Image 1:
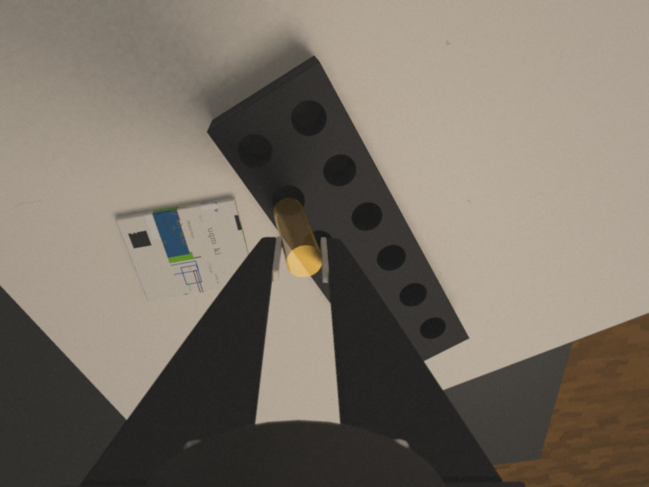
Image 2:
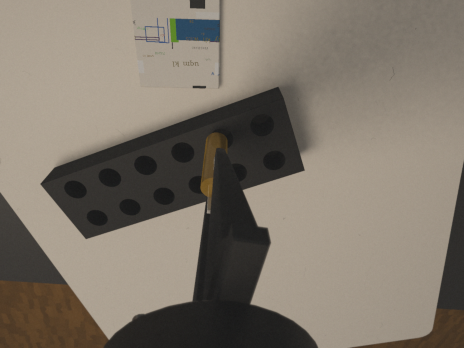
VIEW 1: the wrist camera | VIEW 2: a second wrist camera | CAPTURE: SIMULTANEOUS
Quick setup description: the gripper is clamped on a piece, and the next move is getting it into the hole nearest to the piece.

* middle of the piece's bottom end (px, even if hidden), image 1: (288, 210)
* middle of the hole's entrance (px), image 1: (288, 200)
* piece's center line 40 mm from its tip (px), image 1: (301, 250)
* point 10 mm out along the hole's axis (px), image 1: (289, 208)
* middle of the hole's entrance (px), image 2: (221, 139)
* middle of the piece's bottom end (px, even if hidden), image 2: (216, 141)
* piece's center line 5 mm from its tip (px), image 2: (216, 145)
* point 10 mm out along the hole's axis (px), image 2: (221, 146)
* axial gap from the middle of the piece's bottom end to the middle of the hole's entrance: 4.8 mm
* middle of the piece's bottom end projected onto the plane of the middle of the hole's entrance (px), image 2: (216, 137)
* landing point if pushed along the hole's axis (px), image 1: (287, 206)
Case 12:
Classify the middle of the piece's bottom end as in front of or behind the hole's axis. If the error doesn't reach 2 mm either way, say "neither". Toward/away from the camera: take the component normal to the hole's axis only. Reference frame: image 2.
neither
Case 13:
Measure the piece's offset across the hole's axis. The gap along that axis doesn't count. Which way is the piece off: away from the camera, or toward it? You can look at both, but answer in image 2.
toward
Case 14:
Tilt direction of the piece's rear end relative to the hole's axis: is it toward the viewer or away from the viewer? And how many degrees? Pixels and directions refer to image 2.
away, 5 degrees
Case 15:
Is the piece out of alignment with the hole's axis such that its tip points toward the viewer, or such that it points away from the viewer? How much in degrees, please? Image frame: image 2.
toward, 5 degrees
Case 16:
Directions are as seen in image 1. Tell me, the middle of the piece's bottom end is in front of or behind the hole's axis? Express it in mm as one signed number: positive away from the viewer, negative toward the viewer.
+3.3
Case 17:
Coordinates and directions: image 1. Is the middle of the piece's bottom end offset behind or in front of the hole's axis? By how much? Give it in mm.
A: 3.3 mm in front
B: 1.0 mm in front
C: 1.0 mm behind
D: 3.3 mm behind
D
